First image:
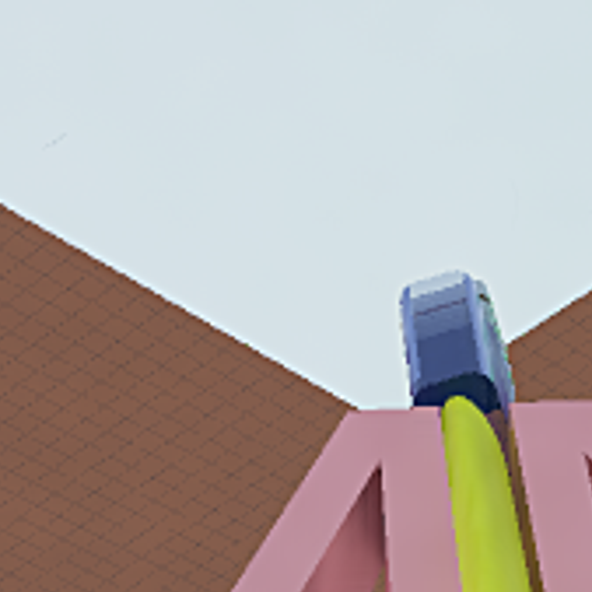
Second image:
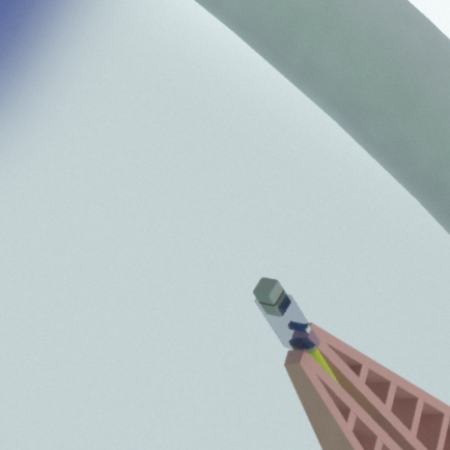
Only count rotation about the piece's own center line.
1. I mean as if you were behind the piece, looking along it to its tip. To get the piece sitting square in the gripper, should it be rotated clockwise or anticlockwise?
Clockwise
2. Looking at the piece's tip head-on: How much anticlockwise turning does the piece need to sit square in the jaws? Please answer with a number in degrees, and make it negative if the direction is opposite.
15
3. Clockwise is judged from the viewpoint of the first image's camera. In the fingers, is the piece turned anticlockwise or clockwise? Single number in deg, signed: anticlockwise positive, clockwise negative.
15
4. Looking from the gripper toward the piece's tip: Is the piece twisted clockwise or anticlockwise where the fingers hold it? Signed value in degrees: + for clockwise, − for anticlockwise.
-15
